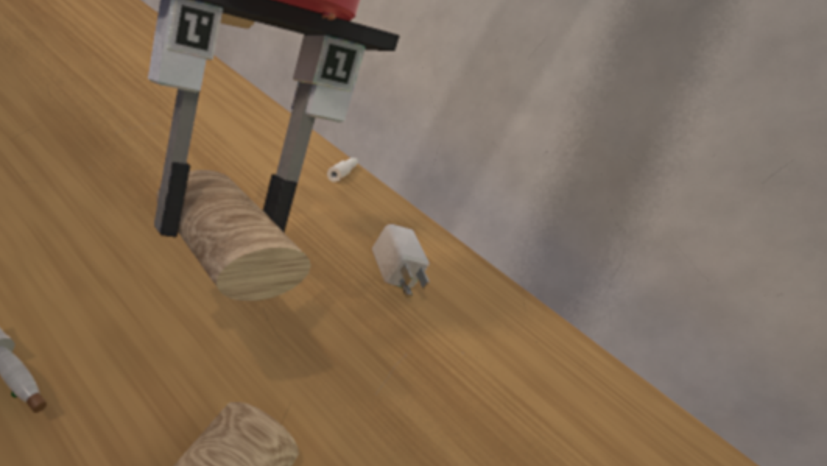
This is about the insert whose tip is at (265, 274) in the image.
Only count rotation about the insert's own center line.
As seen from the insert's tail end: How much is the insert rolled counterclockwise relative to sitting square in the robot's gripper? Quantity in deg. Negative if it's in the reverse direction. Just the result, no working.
-8
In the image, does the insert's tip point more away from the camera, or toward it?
Toward
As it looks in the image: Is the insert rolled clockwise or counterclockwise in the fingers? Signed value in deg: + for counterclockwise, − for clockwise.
+8
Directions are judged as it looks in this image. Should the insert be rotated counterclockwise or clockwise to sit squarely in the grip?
Clockwise
